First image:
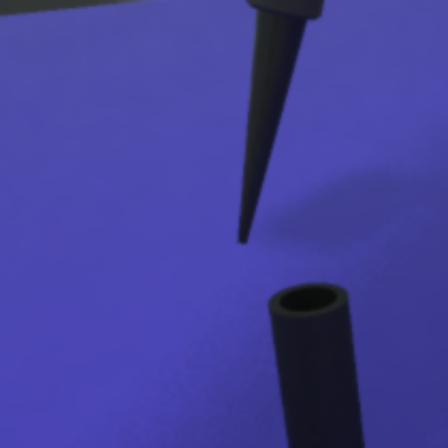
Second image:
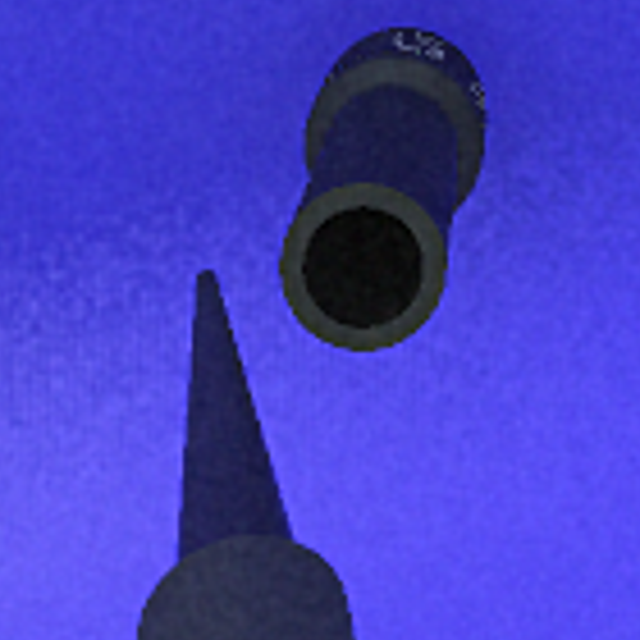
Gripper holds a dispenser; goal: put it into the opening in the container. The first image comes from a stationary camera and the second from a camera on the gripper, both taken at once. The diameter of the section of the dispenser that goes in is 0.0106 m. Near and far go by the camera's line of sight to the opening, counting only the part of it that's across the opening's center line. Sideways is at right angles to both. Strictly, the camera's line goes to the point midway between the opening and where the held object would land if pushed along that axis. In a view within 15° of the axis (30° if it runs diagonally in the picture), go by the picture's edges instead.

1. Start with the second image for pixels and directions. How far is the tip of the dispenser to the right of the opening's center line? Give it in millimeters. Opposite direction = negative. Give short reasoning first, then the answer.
Tip at (206, 279), opening at (363, 267)
Gap along the axis ≈ 19.2 mm
Pushed straight in, it lands at (234, 225)
Its miss has a component of 135.1 px to the left
Scale that way ≈ 8.95 px/mm
Offset = 135.1 / 8.95 = 15.1 mm
Answer: -15.1
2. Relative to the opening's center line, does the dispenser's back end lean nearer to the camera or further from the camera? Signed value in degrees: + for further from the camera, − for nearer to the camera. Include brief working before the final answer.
Tip at (206, 279)
50 mm back along its center line: (242, 618)
If it were straight, that would be at (94, 493)
The difference has a component of 77.8 px further from the camera
At about 13.64 px/mm, that's 77.8 / 13.64 = 5.7 mm
Its back end leans asin(5.7 / 50) = 7° that way, so its tip points nearer to the camera
Answer: 7
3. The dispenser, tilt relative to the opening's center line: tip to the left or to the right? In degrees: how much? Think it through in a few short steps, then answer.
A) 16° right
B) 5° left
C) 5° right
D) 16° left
Tip at (206, 279)
50 mm back along its center line: (242, 618)
If it were straight, that would be at (94, 493)
The difference has a component of 183.2 px to the right
At about 13.52 px/mm, that's 183.2 / 13.52 = 13.6 mm
Its back end leans asin(13.6 / 50) = 16° that way, so its tip points to the left
Answer: D
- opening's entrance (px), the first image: (308, 299)
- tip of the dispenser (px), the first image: (242, 242)
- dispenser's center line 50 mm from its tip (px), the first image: (282, 13)
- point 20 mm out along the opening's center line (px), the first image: (298, 219)
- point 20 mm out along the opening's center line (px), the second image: (347, 328)
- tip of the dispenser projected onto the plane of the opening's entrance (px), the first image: (253, 321)
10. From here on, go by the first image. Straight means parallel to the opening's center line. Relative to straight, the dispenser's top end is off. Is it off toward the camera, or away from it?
away
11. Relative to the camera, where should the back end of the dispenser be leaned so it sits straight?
Toward the camera
